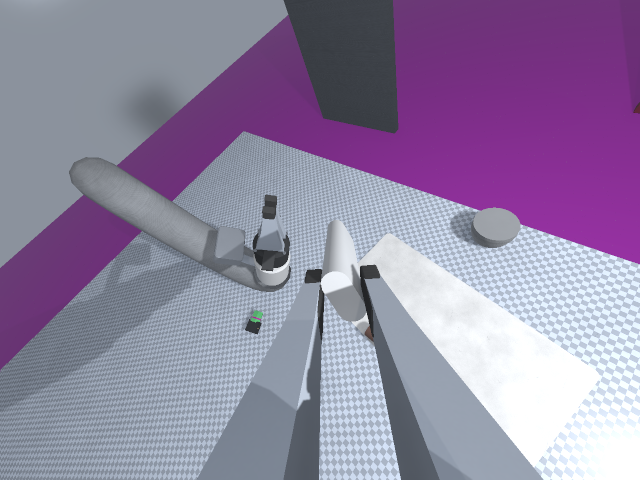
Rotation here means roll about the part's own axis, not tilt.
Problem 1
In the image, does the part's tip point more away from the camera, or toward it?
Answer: away

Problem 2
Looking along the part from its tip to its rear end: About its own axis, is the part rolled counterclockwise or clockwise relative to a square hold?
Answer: clockwise

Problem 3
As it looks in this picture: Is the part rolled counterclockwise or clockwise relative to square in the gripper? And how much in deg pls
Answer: counterclockwise, 25°

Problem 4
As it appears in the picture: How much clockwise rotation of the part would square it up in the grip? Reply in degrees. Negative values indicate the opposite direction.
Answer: +25
